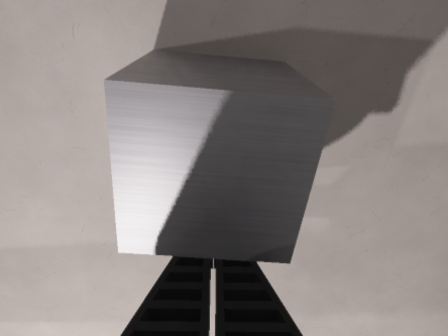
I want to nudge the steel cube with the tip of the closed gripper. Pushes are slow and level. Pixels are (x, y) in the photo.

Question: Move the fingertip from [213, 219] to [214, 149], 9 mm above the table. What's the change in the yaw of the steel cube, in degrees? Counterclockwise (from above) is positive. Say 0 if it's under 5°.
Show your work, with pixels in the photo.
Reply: In the photo, it goes mostly up.
The center of mass is at [213, 143]. Projected to the push's height, it's at [213, 123].
The push's line passes through the center of mass.
Pushing up, through the center of mass, slides it with almost no turn.
Answer: 0
